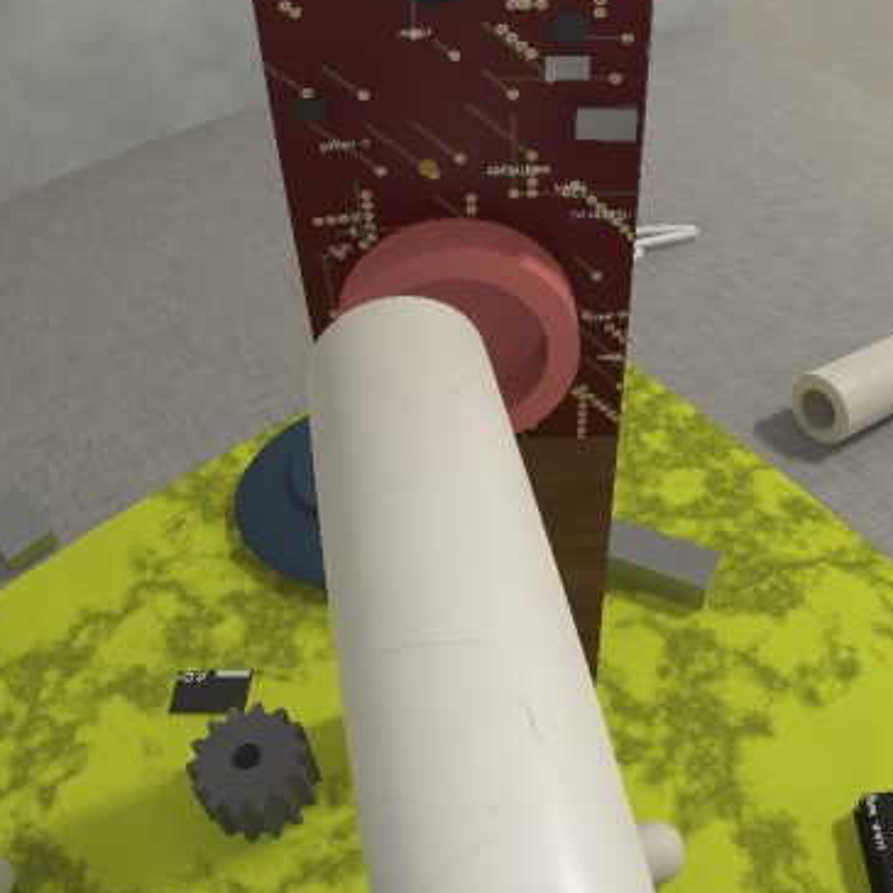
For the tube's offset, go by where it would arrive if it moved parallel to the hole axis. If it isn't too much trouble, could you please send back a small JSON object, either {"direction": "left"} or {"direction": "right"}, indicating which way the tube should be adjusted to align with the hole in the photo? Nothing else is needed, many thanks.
{"direction": "right"}
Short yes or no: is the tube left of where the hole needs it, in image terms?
Yes
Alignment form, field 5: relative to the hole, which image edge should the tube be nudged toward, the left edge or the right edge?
Right edge
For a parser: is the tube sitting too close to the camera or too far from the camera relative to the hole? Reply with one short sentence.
It is too close to the camera.
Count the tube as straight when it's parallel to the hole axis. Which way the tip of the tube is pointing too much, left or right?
It points too much to the left.
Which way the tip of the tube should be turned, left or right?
It should be turned to the right.
